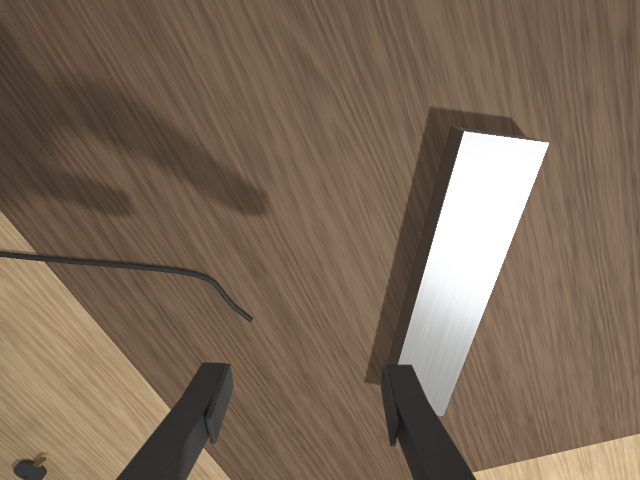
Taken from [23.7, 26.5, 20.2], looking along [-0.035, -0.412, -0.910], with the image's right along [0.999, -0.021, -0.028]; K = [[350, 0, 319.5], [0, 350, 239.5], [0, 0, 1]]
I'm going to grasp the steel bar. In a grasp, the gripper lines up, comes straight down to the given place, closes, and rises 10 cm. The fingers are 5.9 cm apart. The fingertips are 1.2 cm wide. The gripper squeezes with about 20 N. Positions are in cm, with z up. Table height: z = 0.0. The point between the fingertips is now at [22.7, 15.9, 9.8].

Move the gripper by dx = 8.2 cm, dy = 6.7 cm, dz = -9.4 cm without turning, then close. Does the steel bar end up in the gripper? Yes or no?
No
